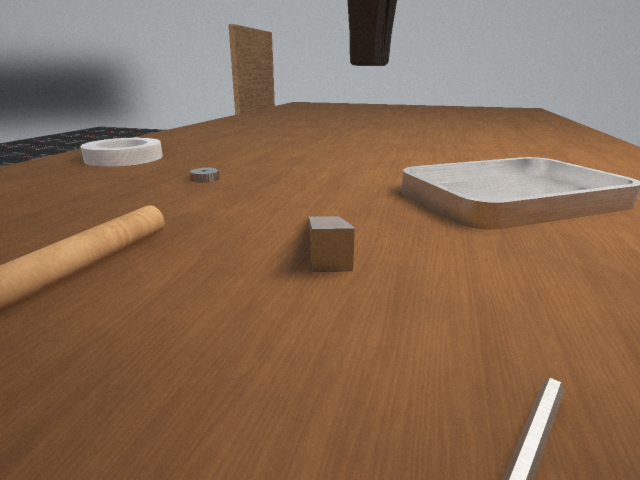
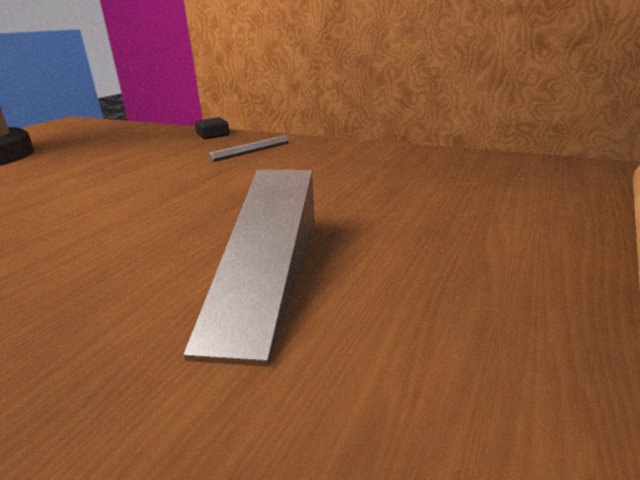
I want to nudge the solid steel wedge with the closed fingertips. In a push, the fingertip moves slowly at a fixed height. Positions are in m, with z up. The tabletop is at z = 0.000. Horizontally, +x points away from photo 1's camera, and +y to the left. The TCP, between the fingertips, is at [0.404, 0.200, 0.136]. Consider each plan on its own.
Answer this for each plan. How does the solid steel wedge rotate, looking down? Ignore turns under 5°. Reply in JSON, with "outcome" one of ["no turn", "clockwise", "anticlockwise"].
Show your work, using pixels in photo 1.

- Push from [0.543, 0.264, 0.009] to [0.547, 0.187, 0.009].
Center of mass: [329, 236]
Path: [268, 229] to [358, 228]
Looking along the push, its line passes 0.023 m left of the center of mass.
Pushing on the left turns it clockwise.
Answer: {"outcome": "clockwise"}

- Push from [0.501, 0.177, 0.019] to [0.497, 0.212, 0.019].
Center of mass: [329, 236]
Path: [377, 238] to [330, 240]
Looking along the push, its line passes 0.026 m left of the center of mass.
Pushing on the left turns it clockwise.
Answer: {"outcome": "clockwise"}

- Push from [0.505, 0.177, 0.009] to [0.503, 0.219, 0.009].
Center of mass: [329, 236]
Path: [375, 247] to [321, 248]
Looking along the push, its line passes 0.019 m left of the center of mass.
Pushing on the left turns it clockwise.
Answer: {"outcome": "clockwise"}
